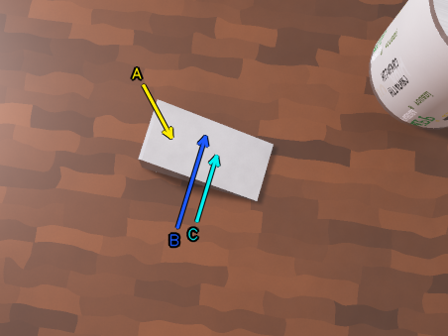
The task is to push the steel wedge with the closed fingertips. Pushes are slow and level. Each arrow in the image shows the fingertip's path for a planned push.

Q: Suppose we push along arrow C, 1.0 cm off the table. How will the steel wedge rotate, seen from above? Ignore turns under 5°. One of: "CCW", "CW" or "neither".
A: CCW
